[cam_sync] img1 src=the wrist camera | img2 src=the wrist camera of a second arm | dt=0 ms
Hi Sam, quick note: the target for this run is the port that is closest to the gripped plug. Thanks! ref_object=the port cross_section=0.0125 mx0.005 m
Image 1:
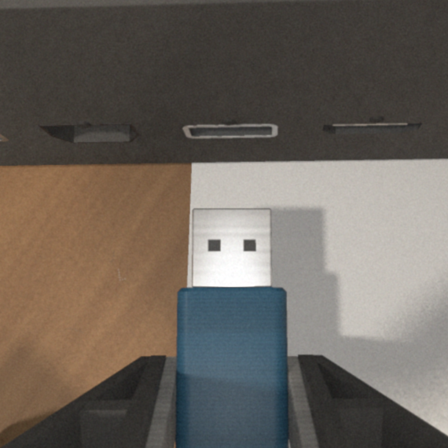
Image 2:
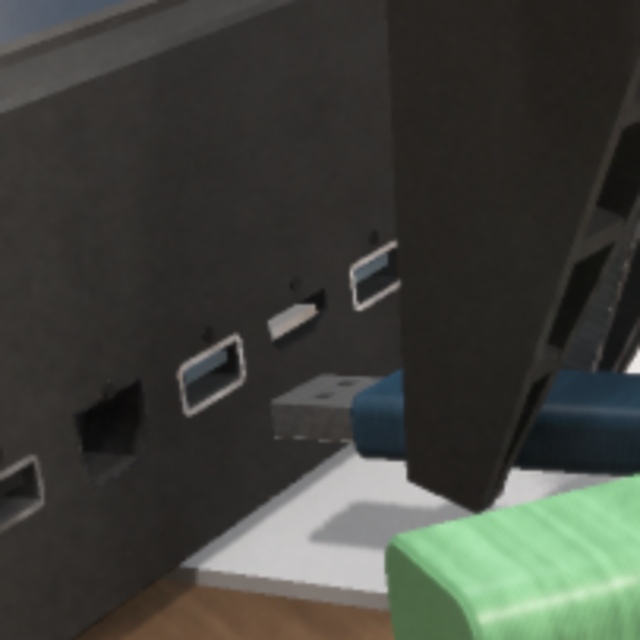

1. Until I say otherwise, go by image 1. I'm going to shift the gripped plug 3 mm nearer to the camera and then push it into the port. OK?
Not yet. Twist the gripped plug 3.4° anticlockwise, as seen from its rear end. Then make that move, and push it straight in.
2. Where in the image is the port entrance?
(230, 131)
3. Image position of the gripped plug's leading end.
(231, 210)
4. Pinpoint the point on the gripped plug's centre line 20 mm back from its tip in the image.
(232, 342)
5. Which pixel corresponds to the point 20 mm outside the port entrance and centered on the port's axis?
(231, 262)
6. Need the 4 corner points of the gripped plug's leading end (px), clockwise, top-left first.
(192, 207), (271, 207), (269, 212), (194, 212)
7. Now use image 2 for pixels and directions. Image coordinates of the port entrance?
(212, 374)
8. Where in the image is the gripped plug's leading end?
(296, 405)
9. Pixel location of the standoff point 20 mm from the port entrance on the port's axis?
(354, 382)
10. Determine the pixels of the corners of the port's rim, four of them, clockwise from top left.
(181, 371), (236, 339), (242, 377), (187, 411)
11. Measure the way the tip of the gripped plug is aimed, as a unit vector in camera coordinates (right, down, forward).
[-0.82, -0.06, 0.57]
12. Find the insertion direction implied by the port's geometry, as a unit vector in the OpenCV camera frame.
[-0.82, -0.07, 0.56]
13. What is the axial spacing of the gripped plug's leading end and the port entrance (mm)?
12
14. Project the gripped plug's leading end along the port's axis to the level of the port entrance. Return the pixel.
(215, 400)
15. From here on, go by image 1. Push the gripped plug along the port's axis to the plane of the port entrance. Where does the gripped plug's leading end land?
(231, 137)
